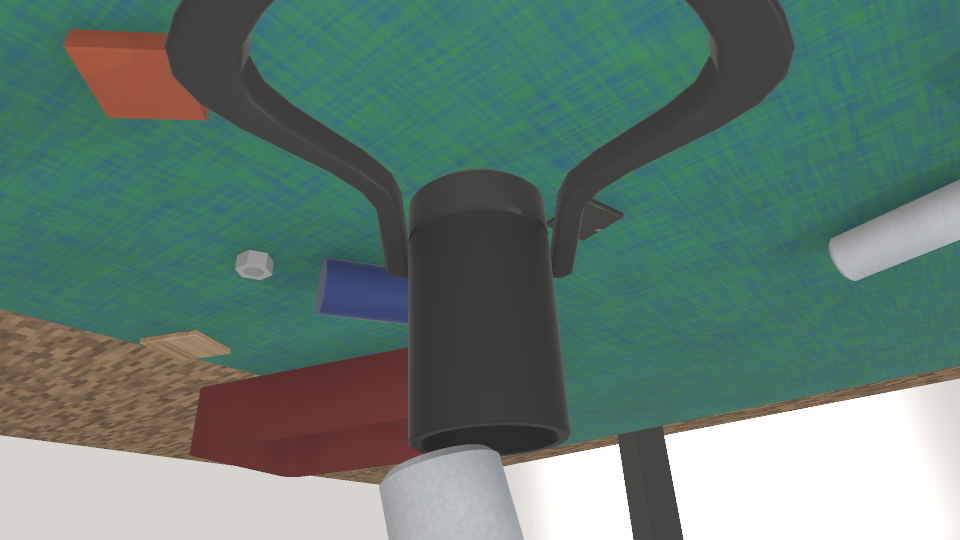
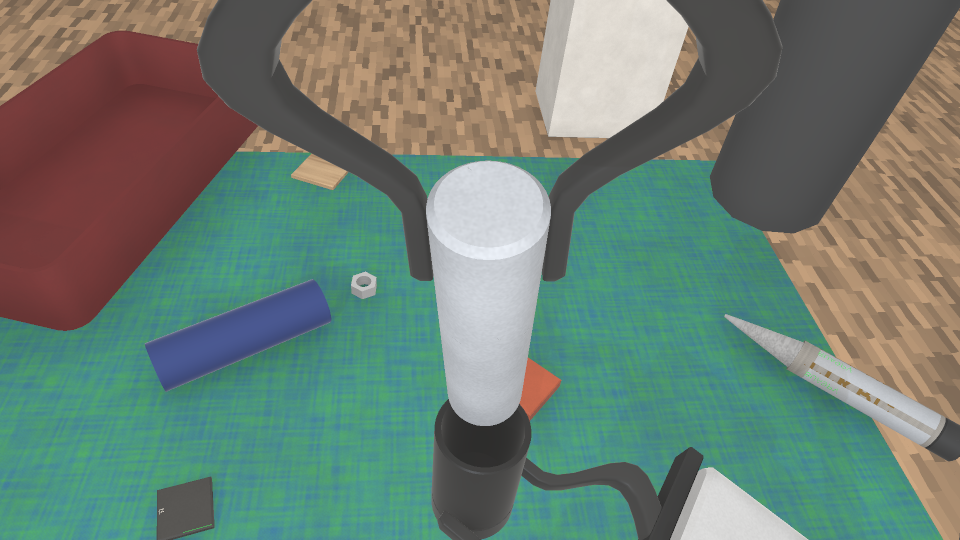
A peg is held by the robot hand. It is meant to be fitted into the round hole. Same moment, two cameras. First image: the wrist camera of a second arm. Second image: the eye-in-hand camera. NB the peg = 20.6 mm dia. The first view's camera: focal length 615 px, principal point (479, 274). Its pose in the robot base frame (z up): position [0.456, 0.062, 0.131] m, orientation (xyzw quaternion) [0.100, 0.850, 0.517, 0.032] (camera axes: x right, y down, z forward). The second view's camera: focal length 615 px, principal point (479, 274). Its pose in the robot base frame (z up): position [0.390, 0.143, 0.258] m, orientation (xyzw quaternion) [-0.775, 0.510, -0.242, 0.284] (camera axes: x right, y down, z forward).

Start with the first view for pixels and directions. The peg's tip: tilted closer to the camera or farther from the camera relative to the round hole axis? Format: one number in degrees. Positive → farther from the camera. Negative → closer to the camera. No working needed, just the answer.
+3
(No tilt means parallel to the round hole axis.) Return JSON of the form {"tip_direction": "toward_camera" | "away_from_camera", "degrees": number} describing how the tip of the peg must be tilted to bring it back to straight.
{"tip_direction": "toward_camera", "degrees": 3}
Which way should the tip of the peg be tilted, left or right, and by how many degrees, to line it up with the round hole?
Right, 13 degrees
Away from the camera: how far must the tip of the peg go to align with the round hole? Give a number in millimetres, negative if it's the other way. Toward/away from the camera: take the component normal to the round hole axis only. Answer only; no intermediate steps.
-5
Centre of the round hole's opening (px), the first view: (489, 442)
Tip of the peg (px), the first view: (438, 464)
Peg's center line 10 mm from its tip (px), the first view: (453, 525)
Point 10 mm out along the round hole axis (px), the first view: (493, 507)
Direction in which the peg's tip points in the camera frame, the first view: [-0.27, -0.83, 0.49]
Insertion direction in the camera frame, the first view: [-0.05, -0.89, 0.45]
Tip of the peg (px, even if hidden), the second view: (484, 391)
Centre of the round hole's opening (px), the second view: (483, 427)
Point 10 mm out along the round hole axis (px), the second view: (486, 408)
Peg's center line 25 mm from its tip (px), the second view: (485, 354)
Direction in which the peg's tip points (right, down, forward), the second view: [0.00, 0.53, 0.85]
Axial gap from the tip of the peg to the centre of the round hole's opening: 2 mm
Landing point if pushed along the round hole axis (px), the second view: (484, 395)
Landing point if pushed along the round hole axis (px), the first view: (438, 451)
